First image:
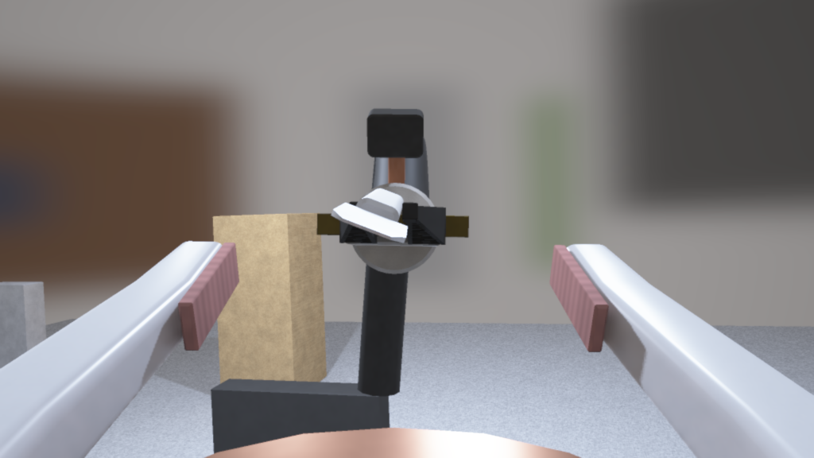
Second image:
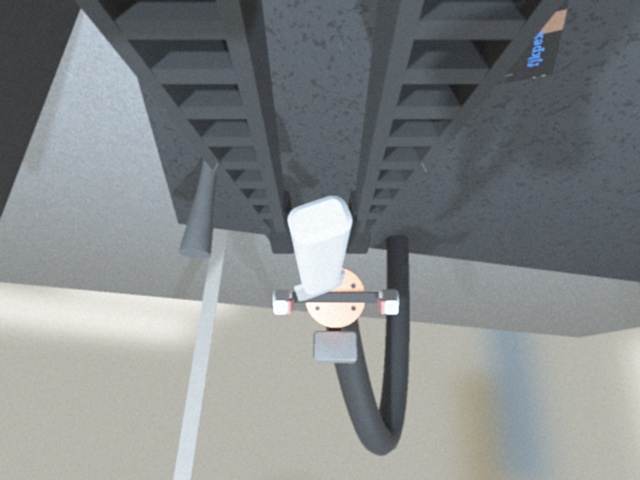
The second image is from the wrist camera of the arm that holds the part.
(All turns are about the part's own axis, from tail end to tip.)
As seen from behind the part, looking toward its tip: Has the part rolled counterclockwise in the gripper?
Yes
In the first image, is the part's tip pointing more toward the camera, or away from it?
Toward
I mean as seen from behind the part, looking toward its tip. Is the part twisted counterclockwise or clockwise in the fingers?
Counterclockwise
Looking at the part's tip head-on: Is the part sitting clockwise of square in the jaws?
Yes
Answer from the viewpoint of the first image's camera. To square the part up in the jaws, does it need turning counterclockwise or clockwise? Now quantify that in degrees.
Counterclockwise, 20°
